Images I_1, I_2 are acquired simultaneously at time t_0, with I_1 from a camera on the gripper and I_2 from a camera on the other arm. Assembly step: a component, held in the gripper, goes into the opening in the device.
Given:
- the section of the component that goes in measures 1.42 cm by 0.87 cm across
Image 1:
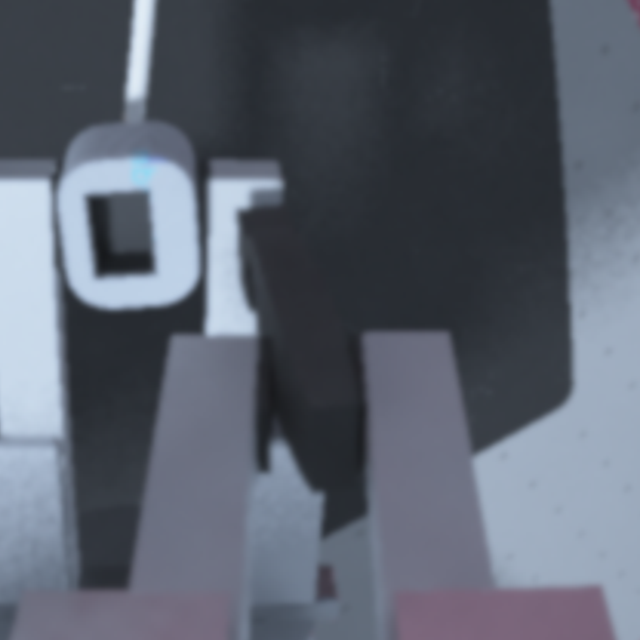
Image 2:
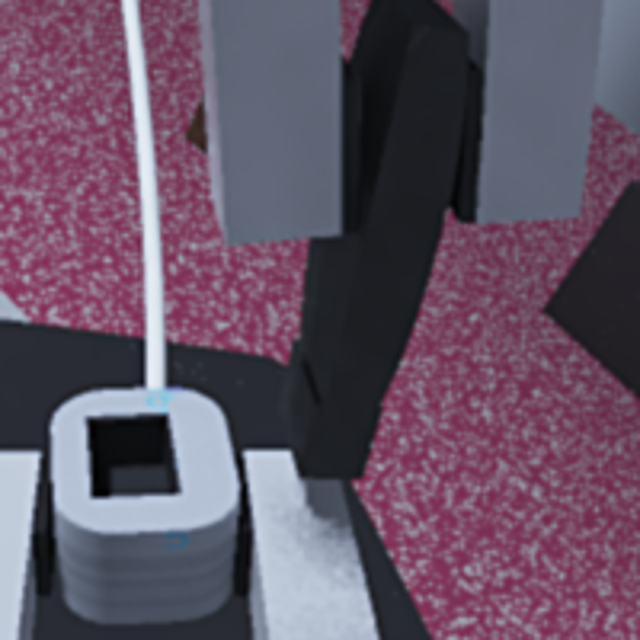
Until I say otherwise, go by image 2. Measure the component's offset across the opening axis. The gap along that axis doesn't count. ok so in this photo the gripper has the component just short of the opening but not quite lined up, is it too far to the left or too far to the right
too far to the right

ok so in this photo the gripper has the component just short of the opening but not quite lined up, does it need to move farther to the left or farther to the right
farther to the left

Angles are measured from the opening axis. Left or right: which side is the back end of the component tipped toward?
Right

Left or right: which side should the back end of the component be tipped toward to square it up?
Left
